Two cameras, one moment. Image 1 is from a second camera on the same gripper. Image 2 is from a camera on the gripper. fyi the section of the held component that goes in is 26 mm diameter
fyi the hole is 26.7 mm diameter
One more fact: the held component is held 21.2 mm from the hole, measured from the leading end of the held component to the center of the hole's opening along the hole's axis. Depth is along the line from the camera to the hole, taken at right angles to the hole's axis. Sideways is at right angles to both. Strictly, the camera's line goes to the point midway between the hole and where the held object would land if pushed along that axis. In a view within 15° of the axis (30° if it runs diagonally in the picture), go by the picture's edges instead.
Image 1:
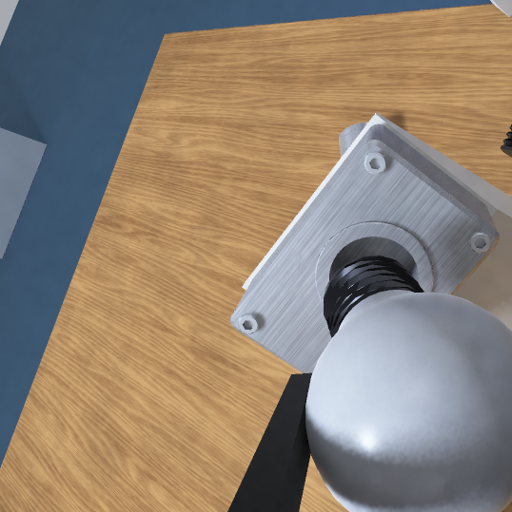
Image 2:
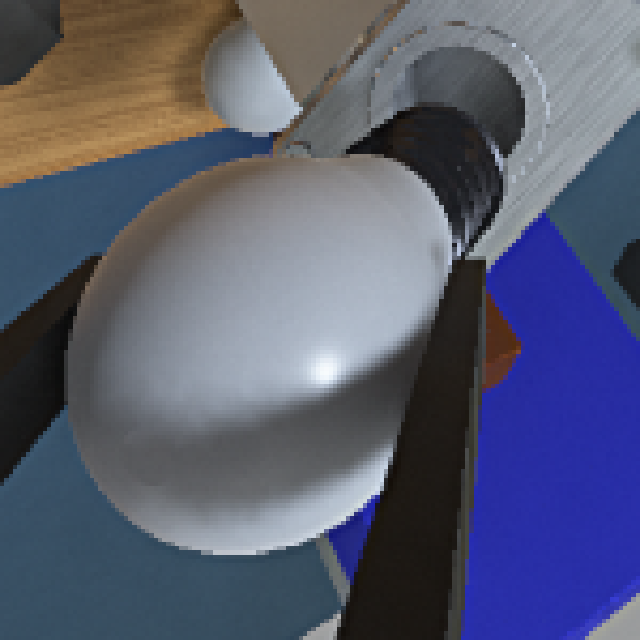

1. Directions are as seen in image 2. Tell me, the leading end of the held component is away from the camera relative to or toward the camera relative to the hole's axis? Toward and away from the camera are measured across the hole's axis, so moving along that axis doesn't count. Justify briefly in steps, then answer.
Image 2: leading end at x=440, y=170, hole at x=457, y=112
Image 1: leading end at x=370, y=298, hole at x=374, y=278
Let g be the gap along the axis, d the offset away from image 2's camera, and s the offset to the right in image 2
s ≈ 1.1 mm
In image 2 it looks 10.3 mm out along the axis: 0.36 g + 0.93 d - 0.01 s = 10.3
In image 1 it looks 5.3 mm out along the axis: 0.39 g - 0.9 d - 0.2 s = 5.3
Solving: g = 21.0 mm, d = 3.0 mm
Answer: away
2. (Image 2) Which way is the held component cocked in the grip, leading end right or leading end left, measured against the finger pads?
right
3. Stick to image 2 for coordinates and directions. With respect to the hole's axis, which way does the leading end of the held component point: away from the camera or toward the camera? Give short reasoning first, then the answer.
Leading end at x=440, y=170
50 mm back along its center line: x=285, y=322
If it were straight, that would be at x=375, y=329
The difference has a component of 34.1 px away from the camera
At about 7.39 px/mm, that's 34.1 / 7.39 = 4.6 mm
Its tail end leans asin(4.6 / 50) = 5° that way, so its leading end points toward the camera
Answer: toward
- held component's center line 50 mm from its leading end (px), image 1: x=419, y=398
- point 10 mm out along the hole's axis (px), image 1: x=372, y=292
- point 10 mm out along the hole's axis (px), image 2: x=449, y=130
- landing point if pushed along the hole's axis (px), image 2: x=457, y=127
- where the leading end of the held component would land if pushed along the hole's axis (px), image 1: x=373, y=269
